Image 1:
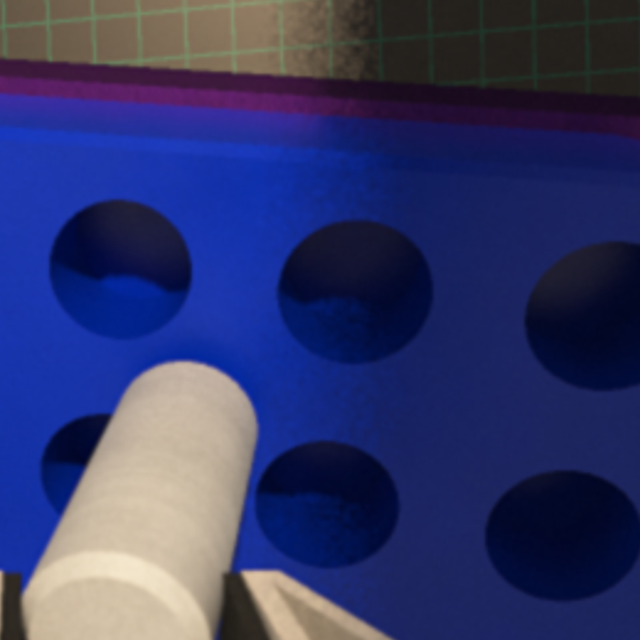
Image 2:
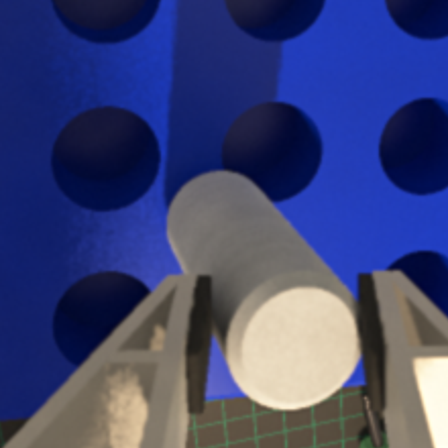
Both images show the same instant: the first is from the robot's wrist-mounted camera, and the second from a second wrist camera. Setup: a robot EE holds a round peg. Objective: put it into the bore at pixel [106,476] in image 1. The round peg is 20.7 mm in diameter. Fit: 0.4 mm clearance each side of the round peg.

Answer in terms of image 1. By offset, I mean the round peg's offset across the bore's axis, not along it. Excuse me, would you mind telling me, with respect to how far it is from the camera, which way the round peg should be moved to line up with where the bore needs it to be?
Farther from the camera
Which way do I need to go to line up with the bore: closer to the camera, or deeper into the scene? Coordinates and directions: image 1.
Deeper into the scene.
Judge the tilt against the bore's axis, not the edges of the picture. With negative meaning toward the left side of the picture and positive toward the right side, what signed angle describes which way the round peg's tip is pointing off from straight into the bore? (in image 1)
+2°
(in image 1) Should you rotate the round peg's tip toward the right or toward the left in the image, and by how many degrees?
Toward the left, 2°
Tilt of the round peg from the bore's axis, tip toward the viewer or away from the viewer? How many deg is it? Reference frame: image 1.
Toward, 1°
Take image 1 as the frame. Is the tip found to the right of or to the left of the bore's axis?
Right
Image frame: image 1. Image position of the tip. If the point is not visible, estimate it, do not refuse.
[187, 422]
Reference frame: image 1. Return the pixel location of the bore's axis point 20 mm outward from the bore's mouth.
[83, 536]
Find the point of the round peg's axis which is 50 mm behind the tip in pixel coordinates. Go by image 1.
[126, 599]
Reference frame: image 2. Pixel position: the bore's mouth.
[272, 152]
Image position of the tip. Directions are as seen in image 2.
[216, 219]
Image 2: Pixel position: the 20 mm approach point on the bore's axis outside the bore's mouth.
[296, 179]
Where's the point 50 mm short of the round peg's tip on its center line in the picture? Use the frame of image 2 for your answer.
[281, 317]
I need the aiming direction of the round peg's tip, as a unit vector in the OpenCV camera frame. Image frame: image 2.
[-0.27, -0.11, 0.96]
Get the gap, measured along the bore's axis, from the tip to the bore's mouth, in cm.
0.36 cm
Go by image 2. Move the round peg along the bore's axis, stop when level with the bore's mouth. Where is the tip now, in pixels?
[213, 213]
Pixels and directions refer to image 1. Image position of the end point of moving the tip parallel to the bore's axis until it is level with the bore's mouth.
[190, 413]
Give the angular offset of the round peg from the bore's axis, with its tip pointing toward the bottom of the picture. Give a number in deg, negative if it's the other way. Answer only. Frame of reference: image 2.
1
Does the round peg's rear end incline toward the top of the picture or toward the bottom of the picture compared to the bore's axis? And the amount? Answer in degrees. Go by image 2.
Up, 1°
